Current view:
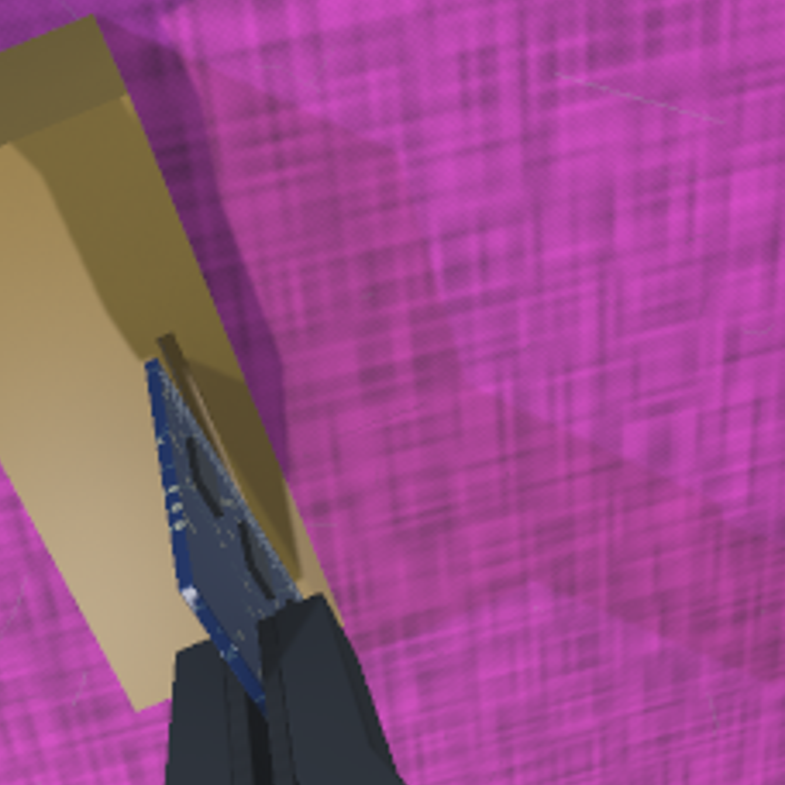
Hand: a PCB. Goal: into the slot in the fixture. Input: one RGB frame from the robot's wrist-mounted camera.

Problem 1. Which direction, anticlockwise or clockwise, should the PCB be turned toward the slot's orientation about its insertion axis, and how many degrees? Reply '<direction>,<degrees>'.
clockwise,6.3
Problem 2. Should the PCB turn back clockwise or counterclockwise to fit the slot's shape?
clockwise
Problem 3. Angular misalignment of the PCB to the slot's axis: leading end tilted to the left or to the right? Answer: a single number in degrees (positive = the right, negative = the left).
+5.3
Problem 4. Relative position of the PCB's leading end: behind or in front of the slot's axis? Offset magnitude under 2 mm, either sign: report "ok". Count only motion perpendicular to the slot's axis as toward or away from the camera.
ok
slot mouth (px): (228, 479)
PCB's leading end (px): (232, 492)
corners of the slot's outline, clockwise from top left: (158, 340), (173, 333), (288, 601), (275, 606)
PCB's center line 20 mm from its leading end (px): (256, 607)
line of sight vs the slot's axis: 38.2°
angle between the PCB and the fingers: 8.1°
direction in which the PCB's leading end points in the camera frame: [-0.11, -0.51, 0.85]
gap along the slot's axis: 2.7 mm
